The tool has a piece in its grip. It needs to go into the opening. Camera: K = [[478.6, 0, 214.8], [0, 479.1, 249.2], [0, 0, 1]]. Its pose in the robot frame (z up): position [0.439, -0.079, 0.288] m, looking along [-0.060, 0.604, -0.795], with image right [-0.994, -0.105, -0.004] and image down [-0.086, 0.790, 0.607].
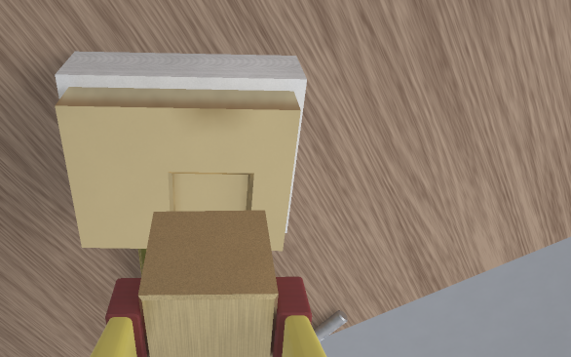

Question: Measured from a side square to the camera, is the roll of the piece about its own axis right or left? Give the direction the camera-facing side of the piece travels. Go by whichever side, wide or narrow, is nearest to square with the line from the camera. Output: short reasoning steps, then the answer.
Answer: Across its leading end, its midline runs from (161, 253) to (259, 252)
Square to the camera, that would run from (161, 252) to (259, 253)
So it's rolled about 2° left
So: Left
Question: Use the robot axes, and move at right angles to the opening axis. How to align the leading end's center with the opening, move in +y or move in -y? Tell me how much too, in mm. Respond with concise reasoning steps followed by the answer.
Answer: Move right ≈ -0.3 mm, along [-1.00, -0.08, 0.00]
Move away from the camera ≈ 36.1 mm, along [-0.08, 1.00, 0.00]
y: -0.3 × -0.08 + 36.1 × 1.0 = 36.1 mm
So: +y, 36.1 mm
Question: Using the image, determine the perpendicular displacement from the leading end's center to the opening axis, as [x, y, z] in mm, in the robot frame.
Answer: [-2.6, 36.0, 0.0]
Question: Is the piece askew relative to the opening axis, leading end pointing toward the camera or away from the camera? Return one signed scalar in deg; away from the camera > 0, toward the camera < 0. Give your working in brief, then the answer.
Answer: If it were straight, the piece would be seen about 38° from end-on
It's seen about 38° from end-on
Its tail end leans 38 - 38 = 0°
So: 0
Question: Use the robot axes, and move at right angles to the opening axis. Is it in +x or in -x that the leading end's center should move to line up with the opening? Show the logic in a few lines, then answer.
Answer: Move right ≈ -0.3 mm, along [-1.00, -0.08, 0.00]
Move away from the camera ≈ 36.1 mm, along [-0.08, 1.00, 0.00]
x: -0.3 × -1.0 + 36.1 × -0.08 = -2.6 mm
So: -x
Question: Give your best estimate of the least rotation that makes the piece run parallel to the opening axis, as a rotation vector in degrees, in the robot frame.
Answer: [0, 0, 0]
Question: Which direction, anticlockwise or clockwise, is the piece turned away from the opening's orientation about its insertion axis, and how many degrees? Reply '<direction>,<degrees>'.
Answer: anticlockwise,2
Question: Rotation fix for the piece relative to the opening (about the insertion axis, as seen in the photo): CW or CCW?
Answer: CW
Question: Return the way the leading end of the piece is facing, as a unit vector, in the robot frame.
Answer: [0.01, 0.00, -1.00]
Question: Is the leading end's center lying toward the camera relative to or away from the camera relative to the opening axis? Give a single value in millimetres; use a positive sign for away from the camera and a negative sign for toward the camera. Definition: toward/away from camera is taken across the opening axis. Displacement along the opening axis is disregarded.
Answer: -36.1
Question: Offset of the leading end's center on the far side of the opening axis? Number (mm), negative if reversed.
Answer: -36.1
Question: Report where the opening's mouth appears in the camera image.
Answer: (210, 209)
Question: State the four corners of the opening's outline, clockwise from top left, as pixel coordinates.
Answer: (171, 175), (250, 176), (245, 239), (174, 238)
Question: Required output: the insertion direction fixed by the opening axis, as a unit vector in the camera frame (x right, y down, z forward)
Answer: [0.00, -0.61, 0.79]
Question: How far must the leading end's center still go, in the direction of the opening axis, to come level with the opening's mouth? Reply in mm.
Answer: 85.6 mm
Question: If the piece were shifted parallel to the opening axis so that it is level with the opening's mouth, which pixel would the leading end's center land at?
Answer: (212, 147)
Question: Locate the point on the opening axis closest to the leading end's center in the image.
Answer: (207, 324)
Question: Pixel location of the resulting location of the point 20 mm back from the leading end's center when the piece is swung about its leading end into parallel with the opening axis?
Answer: (209, 291)
